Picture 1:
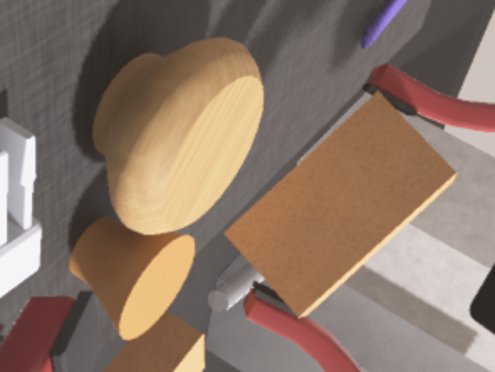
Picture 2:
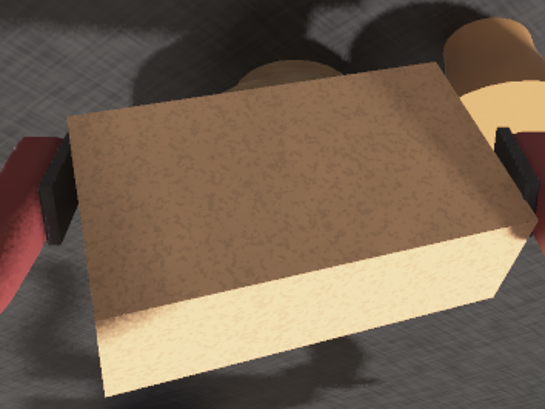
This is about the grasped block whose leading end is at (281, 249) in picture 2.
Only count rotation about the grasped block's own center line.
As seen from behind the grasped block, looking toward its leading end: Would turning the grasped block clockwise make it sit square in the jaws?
Yes
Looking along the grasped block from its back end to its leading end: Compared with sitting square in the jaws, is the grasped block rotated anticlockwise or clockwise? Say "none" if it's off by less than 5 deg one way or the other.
Anticlockwise
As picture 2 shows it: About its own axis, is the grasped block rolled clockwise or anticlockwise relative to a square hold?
Anticlockwise
